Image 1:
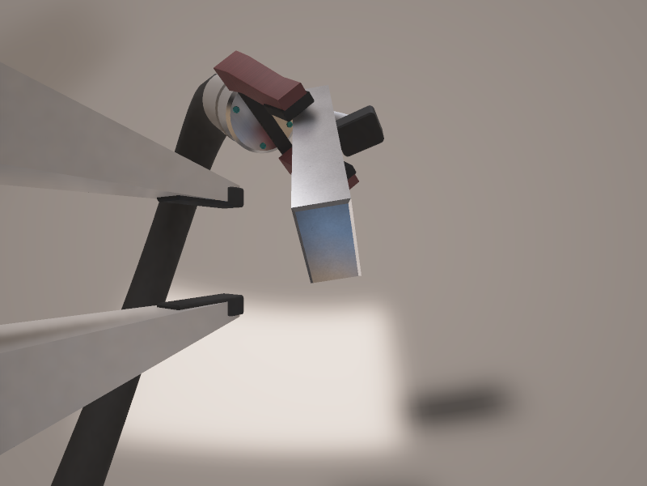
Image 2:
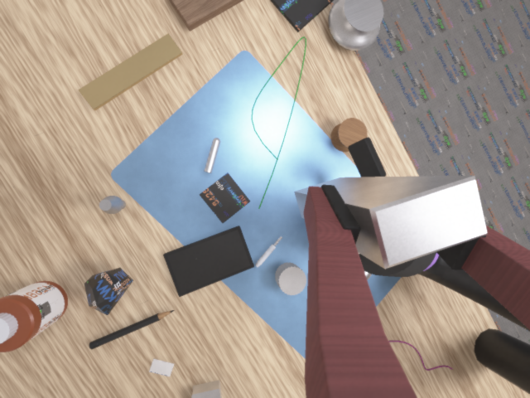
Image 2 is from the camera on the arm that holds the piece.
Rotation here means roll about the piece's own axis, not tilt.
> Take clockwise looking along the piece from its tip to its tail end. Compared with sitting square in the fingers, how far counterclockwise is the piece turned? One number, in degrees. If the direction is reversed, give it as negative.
-21

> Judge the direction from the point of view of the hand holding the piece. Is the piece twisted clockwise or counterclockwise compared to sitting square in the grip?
counterclockwise

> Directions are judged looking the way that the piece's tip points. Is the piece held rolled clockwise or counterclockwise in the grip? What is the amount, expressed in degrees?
counterclockwise, 21°

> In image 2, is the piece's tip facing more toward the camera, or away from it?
away

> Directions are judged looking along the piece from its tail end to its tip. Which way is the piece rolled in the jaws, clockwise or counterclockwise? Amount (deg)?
counterclockwise, 21°
